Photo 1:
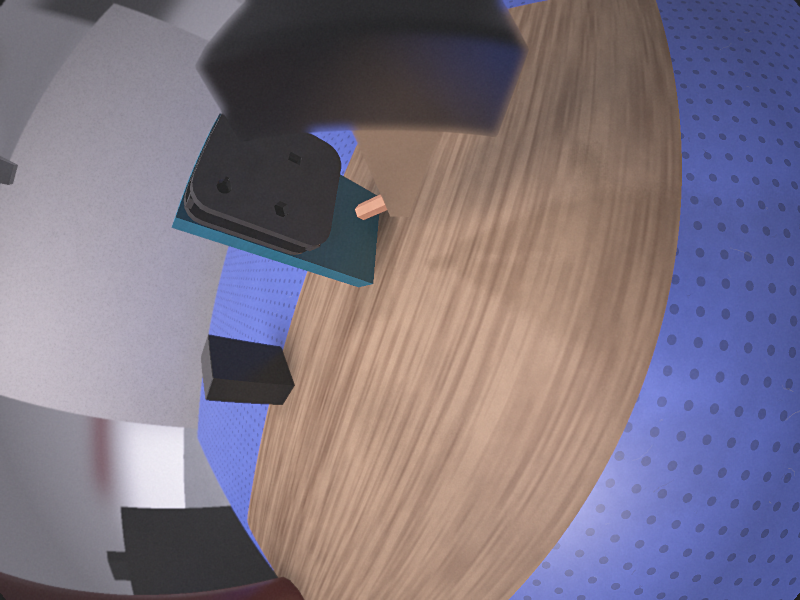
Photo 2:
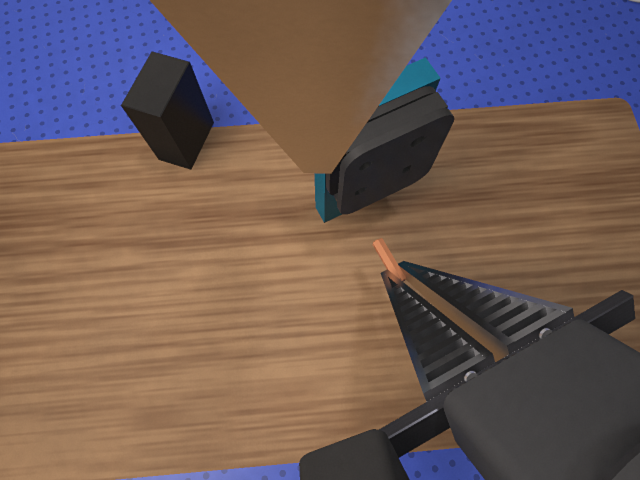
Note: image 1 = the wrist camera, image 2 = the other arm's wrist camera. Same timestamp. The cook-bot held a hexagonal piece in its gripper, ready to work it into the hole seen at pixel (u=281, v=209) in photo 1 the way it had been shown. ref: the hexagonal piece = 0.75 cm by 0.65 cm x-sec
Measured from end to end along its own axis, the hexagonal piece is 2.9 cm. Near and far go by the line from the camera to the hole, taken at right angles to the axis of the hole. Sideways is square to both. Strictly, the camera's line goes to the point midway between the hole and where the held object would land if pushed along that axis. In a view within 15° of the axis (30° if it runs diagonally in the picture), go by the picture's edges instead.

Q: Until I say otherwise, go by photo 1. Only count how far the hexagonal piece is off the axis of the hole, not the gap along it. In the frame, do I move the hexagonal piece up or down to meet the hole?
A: up

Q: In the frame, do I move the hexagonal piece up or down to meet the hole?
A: up

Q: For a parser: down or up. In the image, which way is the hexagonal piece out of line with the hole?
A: down

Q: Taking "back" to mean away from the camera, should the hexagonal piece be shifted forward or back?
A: forward

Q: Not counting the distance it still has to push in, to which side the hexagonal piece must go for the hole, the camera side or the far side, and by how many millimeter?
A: To the camera side, 20.1 mm.

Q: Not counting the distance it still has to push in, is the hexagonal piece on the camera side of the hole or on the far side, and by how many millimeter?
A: On the far side, 20.1 mm.
